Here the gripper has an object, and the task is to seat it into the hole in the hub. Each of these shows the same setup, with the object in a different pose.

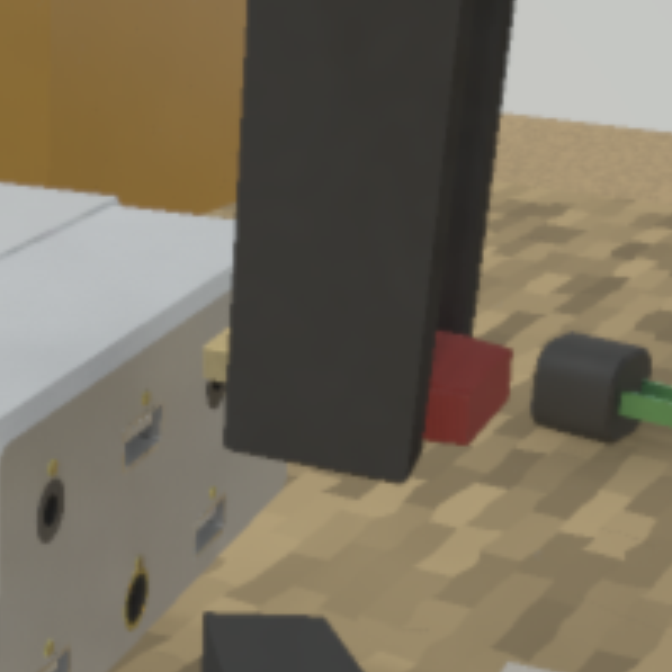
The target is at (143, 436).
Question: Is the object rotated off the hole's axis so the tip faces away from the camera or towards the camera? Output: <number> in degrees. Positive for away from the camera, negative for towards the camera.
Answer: 7

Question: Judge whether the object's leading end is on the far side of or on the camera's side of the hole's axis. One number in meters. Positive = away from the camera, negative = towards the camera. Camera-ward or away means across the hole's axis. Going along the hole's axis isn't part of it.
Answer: 0.0022

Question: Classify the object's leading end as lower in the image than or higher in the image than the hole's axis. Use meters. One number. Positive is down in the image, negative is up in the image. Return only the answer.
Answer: -0.0133

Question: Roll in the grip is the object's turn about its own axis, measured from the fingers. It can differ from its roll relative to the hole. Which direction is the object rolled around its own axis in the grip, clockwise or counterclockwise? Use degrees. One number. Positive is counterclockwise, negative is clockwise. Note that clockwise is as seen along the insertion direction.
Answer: 0

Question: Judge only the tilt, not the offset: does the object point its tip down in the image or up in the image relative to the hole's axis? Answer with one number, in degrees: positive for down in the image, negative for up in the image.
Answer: -2

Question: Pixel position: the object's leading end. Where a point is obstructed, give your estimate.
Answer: (224, 345)

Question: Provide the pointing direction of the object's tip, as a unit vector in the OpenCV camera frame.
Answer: [-0.85, -0.21, 0.48]

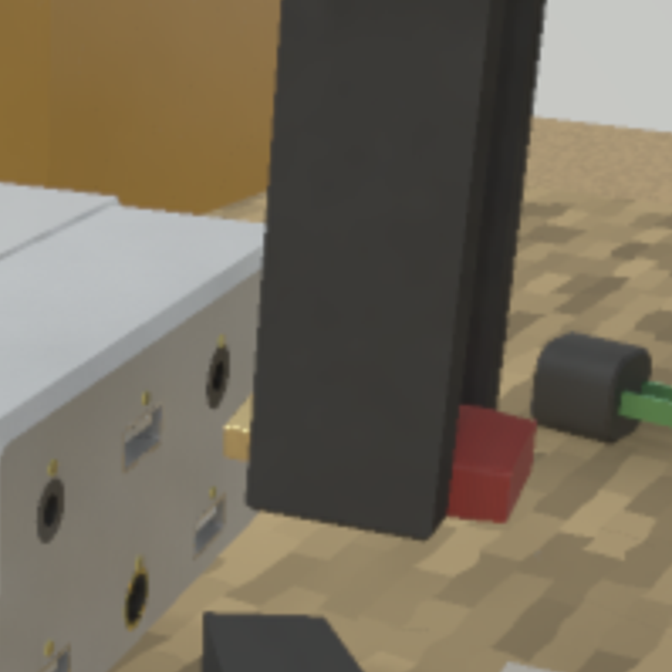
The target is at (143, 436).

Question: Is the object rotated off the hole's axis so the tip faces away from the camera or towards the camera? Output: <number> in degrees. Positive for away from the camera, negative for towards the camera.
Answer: 0

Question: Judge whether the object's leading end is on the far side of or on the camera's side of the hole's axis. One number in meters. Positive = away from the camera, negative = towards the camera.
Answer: -0.0015

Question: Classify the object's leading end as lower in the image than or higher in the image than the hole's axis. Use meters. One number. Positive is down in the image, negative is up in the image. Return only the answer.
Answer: -0.0039

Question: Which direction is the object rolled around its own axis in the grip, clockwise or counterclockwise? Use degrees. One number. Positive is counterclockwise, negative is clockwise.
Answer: 9

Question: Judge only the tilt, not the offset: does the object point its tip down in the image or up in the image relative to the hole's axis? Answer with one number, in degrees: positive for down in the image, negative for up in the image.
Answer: -1

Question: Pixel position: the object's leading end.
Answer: (239, 421)

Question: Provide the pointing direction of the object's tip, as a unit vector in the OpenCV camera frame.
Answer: [-0.91, -0.18, 0.37]

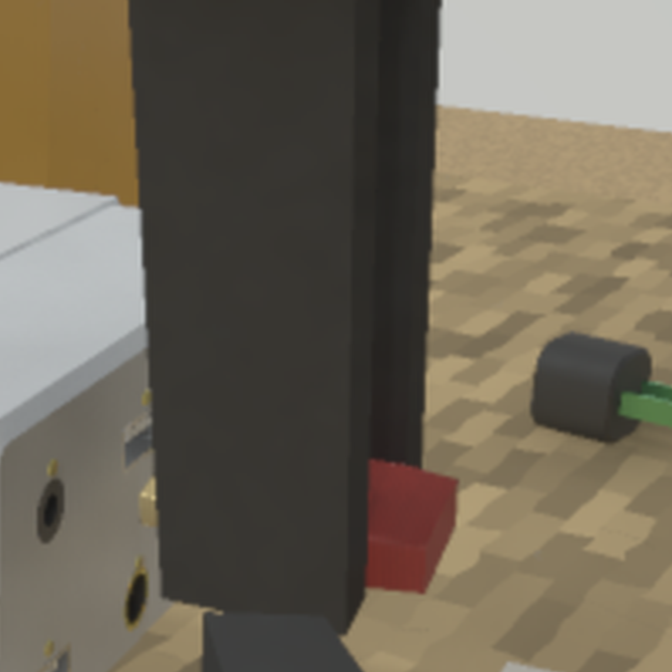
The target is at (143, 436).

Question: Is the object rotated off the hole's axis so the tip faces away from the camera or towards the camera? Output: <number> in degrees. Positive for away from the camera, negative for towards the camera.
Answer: 0

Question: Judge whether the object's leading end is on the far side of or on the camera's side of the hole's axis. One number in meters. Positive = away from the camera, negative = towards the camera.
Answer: -0.0101

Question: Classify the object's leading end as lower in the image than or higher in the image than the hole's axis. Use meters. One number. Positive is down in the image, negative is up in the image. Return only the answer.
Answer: 0.0056

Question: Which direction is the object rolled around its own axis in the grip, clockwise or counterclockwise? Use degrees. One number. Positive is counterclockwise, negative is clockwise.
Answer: 0

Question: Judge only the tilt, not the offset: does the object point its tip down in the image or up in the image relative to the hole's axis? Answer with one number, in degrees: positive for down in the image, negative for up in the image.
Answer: 0

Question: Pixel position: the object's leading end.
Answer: (156, 483)

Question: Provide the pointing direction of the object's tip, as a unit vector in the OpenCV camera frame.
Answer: [-0.91, -0.17, 0.38]

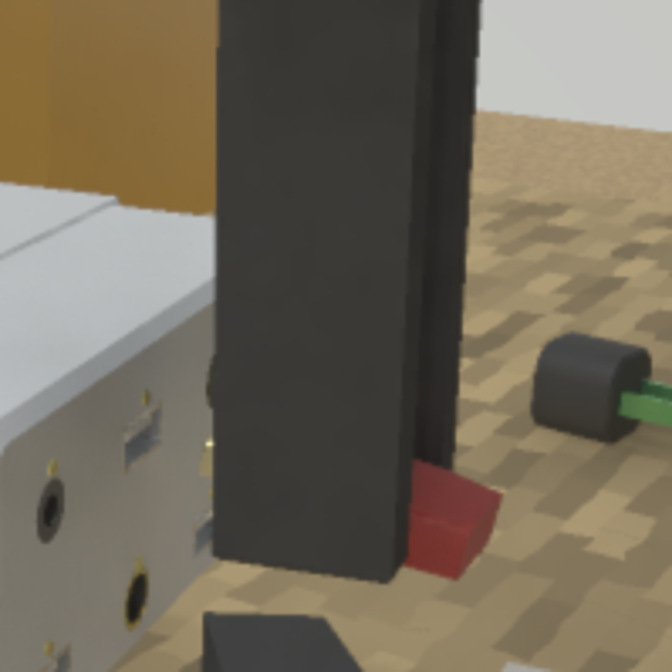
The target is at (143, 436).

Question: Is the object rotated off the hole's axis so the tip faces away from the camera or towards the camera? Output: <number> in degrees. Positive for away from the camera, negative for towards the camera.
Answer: 0

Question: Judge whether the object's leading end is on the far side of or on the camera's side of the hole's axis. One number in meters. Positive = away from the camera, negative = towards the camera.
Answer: 0.0039

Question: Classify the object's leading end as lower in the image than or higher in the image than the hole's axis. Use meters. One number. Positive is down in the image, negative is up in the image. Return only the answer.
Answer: -0.0007

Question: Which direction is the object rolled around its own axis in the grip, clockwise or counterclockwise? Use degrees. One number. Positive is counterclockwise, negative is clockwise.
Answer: 0

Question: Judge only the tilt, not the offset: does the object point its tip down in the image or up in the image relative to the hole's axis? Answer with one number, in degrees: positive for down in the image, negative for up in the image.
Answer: -9

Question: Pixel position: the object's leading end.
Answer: (219, 444)

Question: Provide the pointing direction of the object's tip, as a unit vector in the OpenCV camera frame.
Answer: [-0.87, -0.33, 0.37]

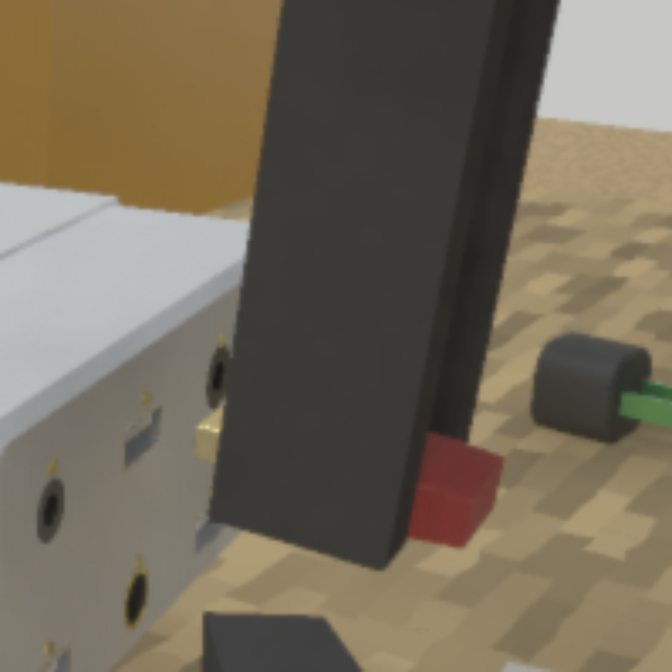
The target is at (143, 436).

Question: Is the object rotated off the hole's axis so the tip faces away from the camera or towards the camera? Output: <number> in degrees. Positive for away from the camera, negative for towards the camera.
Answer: 0

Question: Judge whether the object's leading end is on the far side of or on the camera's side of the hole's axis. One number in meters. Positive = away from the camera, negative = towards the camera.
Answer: -0.0011

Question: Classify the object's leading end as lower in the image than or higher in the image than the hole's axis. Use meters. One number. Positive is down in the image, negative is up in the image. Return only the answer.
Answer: -0.0028

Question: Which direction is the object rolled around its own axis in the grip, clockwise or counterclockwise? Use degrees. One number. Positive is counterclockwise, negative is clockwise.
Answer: 0

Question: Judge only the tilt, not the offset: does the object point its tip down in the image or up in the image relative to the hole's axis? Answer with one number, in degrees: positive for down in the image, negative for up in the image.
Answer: -6

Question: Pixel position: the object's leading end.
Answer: (212, 425)

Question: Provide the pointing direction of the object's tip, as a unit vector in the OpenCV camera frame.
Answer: [-0.89, -0.27, 0.37]

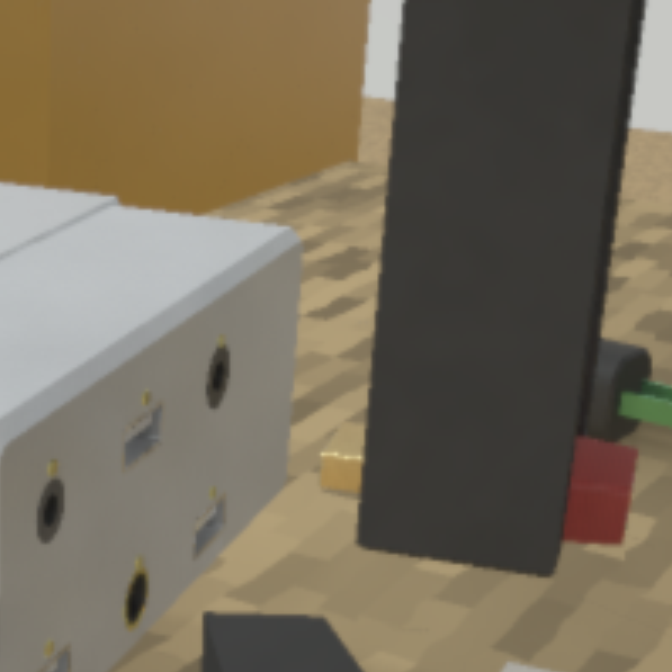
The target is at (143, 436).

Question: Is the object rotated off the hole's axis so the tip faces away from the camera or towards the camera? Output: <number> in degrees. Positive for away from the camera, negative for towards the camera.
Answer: -4

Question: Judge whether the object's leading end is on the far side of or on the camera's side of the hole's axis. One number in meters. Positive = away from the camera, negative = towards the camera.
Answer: -0.0038

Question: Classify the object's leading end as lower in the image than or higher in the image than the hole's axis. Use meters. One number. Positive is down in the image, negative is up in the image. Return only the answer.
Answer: -0.0018

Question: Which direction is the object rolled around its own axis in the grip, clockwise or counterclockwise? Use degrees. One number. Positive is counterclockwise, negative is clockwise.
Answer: 0

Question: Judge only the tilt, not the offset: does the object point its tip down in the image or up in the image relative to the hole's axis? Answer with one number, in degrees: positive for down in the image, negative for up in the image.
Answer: 1

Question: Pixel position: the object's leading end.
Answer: (330, 453)

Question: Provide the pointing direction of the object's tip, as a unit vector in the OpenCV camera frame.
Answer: [-0.94, -0.15, 0.31]

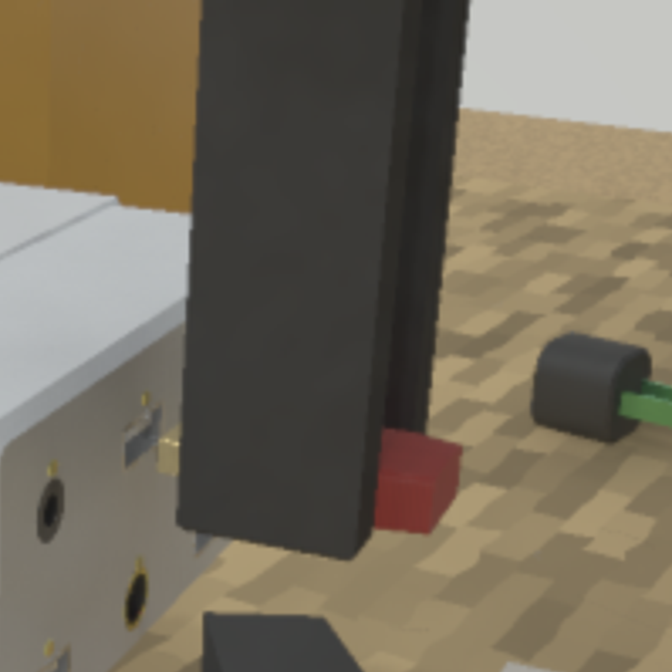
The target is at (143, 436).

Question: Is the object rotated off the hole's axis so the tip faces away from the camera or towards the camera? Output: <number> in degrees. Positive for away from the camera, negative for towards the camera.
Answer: 0

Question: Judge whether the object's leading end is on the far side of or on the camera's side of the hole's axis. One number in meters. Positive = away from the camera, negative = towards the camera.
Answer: 0.0000

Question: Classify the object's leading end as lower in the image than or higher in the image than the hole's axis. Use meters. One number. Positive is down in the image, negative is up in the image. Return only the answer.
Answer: 0.0000

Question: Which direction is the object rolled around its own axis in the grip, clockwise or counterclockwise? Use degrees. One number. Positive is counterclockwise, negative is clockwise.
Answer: 0

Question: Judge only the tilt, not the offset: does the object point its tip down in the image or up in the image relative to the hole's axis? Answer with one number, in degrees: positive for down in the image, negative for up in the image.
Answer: 0

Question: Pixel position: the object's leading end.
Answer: (173, 441)

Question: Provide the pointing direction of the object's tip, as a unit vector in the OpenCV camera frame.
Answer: [-0.91, -0.17, 0.38]

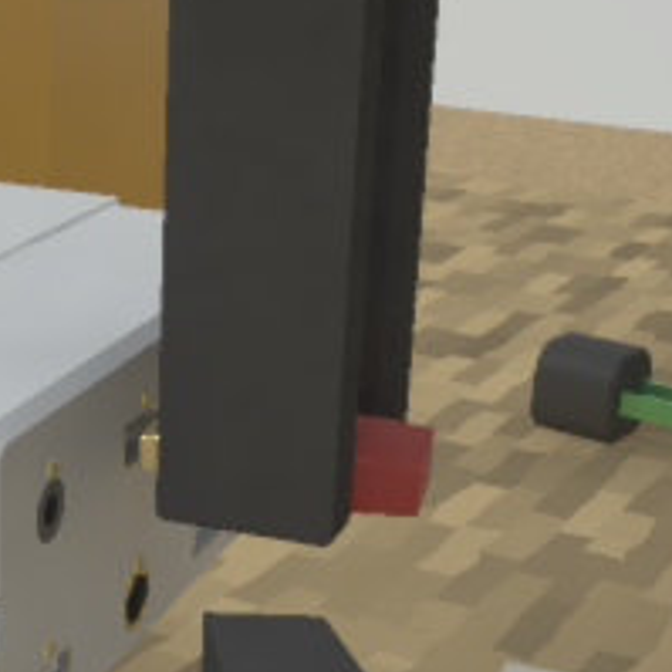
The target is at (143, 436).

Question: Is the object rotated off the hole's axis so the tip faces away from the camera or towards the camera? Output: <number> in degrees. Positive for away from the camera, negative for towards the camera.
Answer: -7

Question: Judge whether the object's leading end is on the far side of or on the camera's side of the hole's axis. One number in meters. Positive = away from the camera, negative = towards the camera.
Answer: 0.0001

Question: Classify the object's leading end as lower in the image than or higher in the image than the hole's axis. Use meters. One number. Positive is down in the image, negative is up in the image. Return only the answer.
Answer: 0.0000

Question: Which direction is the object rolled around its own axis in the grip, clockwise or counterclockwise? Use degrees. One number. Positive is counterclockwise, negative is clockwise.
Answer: 0

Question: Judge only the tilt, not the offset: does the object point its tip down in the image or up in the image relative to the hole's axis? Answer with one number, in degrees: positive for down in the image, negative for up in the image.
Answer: 3

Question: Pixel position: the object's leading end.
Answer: (150, 437)

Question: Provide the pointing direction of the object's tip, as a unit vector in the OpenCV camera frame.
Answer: [-0.96, -0.13, 0.26]
